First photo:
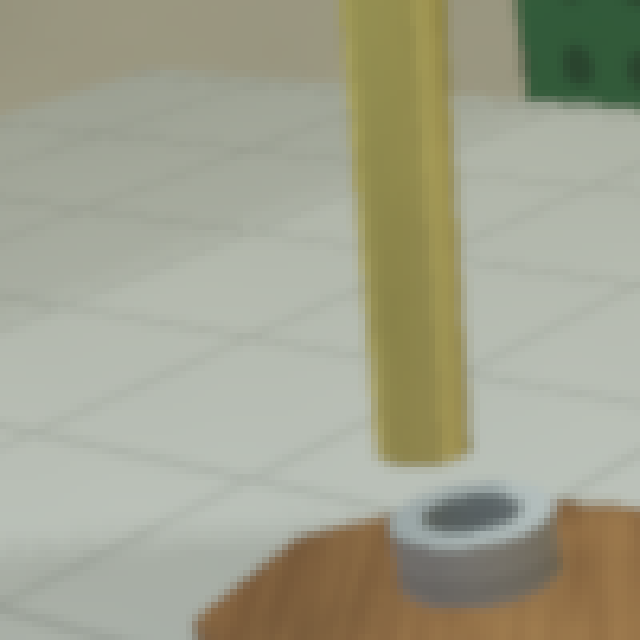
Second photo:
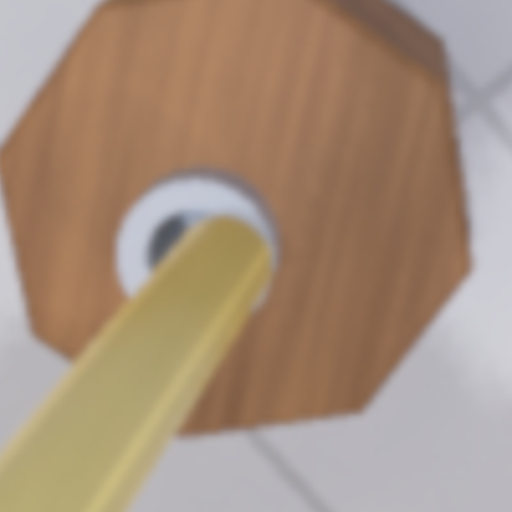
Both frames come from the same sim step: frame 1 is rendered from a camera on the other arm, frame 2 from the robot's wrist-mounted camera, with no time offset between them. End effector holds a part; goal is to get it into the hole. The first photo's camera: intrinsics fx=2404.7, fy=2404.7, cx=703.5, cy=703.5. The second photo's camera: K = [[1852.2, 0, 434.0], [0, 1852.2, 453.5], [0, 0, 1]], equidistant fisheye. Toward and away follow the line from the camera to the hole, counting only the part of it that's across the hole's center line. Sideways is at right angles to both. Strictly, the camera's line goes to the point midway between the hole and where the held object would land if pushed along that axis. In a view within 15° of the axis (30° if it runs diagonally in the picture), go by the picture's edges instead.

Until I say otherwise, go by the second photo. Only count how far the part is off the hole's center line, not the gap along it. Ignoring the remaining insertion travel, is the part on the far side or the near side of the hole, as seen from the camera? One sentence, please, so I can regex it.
It is on the near side.
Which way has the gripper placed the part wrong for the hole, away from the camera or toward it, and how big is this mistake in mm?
Toward the camera, 3.7 mm.
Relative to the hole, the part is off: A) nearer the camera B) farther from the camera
A
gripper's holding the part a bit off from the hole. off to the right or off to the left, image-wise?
to the right
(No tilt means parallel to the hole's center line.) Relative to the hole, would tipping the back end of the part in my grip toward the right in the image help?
Yes
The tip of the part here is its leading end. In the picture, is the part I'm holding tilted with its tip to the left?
No
